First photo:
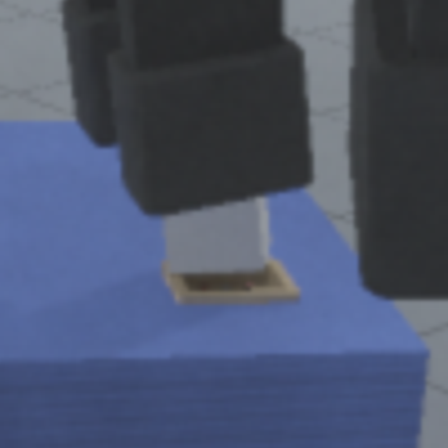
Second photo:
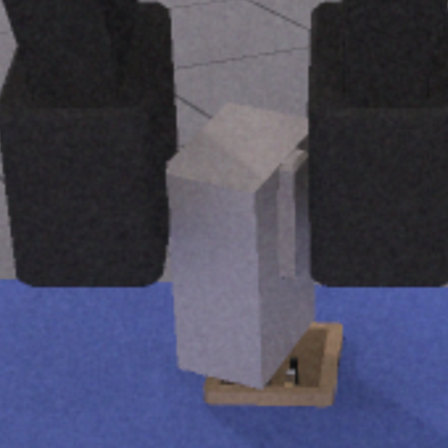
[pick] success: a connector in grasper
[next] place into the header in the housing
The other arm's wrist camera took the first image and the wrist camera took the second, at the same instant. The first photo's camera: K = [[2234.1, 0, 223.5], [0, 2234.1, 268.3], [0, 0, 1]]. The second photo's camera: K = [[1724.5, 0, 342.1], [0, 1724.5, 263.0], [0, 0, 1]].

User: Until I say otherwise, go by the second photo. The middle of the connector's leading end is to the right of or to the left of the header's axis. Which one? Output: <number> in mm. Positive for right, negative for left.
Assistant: -2.3
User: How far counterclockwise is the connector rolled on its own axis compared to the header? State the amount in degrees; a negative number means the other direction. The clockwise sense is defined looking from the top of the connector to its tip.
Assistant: -19
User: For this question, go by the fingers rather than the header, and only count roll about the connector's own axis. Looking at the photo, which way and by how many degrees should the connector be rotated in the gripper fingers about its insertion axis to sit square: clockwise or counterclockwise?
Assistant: counterclockwise, 23°
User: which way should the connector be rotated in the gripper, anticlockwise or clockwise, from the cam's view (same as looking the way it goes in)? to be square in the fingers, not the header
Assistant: anticlockwise
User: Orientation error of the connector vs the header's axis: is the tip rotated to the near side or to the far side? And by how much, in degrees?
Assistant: Far side, 10°
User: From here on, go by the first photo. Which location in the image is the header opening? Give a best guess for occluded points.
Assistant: (229, 276)
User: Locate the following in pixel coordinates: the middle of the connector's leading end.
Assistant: (220, 259)
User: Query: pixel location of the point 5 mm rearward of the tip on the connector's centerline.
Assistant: (216, 217)
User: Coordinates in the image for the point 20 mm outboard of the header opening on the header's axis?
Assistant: (243, 101)
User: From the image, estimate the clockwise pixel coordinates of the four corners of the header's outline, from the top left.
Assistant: (173, 264), (269, 262), (287, 289), (188, 291)
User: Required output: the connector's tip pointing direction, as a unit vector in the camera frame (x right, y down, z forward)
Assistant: [0.09, 0.91, 0.41]
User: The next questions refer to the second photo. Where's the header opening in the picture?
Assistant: (275, 355)
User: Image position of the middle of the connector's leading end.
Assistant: (247, 346)
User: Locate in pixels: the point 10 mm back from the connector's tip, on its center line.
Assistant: (244, 244)
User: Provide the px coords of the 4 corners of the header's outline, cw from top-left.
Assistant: (235, 326), (328, 328), (318, 387), (219, 384)
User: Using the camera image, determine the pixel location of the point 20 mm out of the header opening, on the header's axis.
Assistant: (269, 127)
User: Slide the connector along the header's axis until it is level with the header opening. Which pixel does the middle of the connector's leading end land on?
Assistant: (248, 358)
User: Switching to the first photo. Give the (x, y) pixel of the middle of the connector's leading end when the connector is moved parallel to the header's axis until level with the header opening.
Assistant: (219, 269)
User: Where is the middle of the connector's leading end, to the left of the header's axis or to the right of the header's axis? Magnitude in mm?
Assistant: Left, 1.2 mm
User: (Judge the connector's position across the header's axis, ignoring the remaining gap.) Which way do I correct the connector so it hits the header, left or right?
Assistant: right
